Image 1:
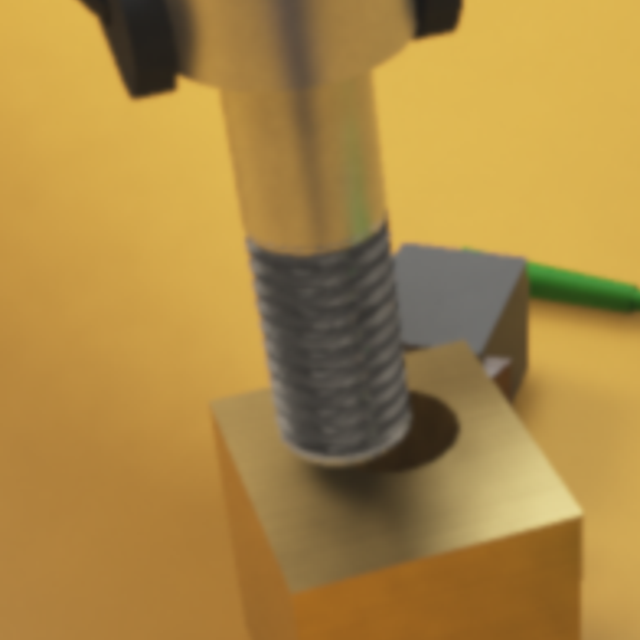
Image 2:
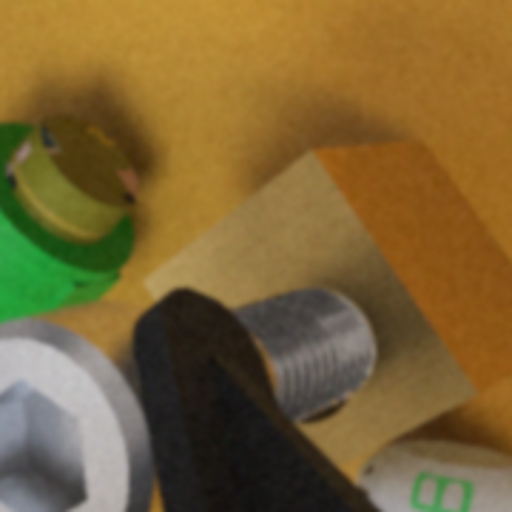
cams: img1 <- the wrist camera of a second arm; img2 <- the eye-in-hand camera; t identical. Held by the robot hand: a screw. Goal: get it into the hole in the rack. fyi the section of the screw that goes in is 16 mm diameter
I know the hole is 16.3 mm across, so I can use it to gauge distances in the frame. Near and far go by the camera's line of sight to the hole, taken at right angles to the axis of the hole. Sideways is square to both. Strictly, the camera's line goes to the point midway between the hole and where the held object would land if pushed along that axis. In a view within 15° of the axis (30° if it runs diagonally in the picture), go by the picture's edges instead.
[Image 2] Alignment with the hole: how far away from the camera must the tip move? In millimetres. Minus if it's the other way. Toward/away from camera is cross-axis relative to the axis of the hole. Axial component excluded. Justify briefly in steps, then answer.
Image 2: tip at (318, 344), hole at (297, 365)
Image 1: tip at (345, 426), hole at (391, 429)
Let g be the gap along the axis, d the offset away from image 2's camera, and s the offset downward in image 2
s ≈ -1.7 mm
In image 2 it looks -3.6 mm out along the axis: 0.49 g + 0.87 d + 0.01 s = -3.6
In image 1 it looks 0.8 mm out along the axis: 0.8 g + 0.06 d + 0.6 s = 0.8
Solving: g = 2.7 mm, d = -5.6 mm
Final answer: 5.6

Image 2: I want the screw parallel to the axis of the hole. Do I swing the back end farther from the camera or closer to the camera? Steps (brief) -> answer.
If it were straight, the screw would be seen about 28° from end-on
It's seen about 26° from end-on
Its back end leans 28 - 26 = 2° closer to the camera, so its tip points farther from the camera
Final answer: farther

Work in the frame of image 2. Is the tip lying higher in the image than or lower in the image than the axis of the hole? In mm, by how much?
1.7 mm higher
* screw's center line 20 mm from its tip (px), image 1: (324, 278)
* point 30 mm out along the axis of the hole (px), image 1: (374, 205)
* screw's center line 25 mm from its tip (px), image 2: (227, 379)
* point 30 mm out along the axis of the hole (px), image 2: (178, 410)
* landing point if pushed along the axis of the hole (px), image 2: (327, 341)
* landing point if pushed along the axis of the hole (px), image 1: (346, 444)

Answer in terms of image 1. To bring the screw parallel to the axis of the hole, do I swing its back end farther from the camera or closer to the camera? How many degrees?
0°

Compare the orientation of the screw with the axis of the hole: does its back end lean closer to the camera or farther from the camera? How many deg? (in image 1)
0°
